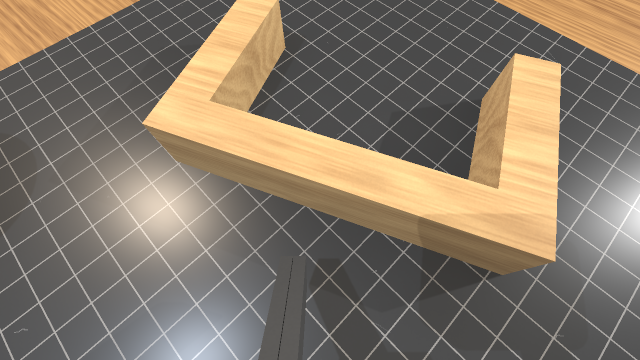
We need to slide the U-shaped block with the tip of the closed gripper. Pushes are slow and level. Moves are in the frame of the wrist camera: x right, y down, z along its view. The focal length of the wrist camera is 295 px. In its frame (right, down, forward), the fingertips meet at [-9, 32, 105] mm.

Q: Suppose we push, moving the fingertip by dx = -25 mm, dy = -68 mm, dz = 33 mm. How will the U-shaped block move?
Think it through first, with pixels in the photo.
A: The push goes from [294, 271] to [245, 104].
In the photo, it goes mostly up.
The center of mass is at [348, 138]. Projected to the push's height, it's at [350, 128].
The push's line passes left of the center of mass.
Pushing up, left of the center of mass, turns it clockwise.
Answer: It slides, and turns clockwise by about 15° (seen from above).
